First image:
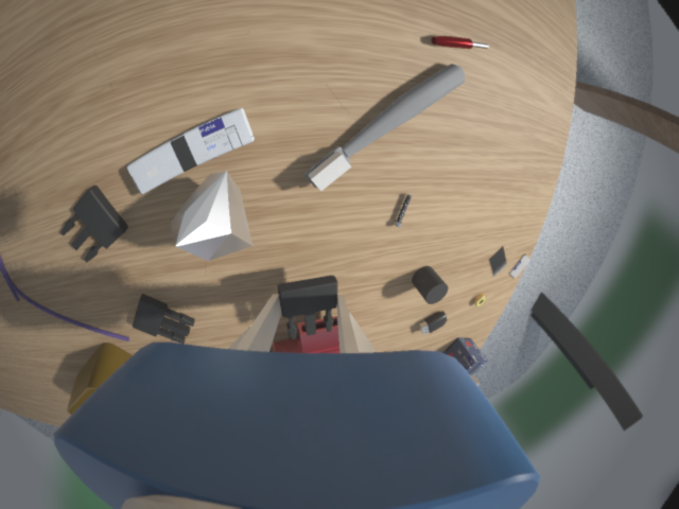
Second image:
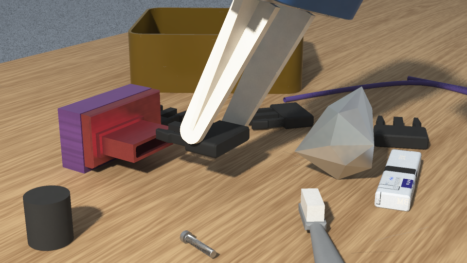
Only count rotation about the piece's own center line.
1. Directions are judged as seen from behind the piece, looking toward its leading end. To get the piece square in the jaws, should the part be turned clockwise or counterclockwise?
Clockwise
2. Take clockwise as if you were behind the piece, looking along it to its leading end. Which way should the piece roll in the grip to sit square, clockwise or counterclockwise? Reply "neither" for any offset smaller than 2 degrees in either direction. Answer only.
Clockwise
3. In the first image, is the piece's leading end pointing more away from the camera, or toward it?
Away
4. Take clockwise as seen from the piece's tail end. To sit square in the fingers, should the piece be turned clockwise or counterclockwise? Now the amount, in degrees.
15 degrees clockwise
